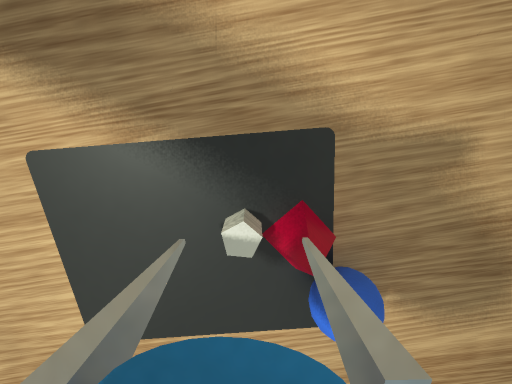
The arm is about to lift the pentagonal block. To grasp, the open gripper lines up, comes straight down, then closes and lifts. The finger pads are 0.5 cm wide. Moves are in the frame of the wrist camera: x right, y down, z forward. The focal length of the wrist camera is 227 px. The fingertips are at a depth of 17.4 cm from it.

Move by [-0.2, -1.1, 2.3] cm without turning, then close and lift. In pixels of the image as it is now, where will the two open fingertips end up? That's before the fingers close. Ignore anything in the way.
[191, 222] and [294, 221]

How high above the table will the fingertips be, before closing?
2.3 cm

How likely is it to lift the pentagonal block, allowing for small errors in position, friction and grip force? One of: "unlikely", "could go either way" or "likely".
unlikely
